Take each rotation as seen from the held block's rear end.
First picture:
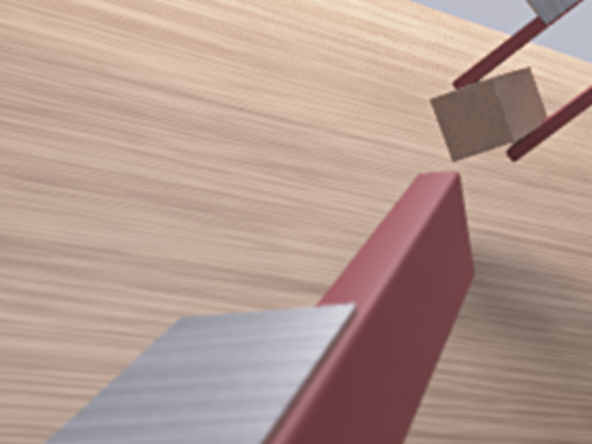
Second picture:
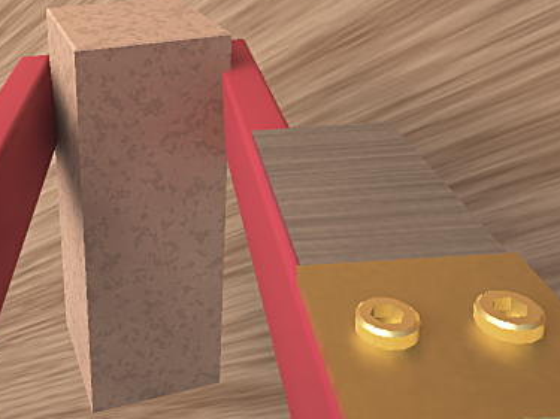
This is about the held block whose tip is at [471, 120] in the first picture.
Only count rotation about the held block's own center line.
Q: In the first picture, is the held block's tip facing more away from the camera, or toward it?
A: toward
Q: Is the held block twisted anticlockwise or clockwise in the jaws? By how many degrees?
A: 18° anticlockwise
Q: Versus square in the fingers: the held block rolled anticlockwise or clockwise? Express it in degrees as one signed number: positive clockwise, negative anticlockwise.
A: -18
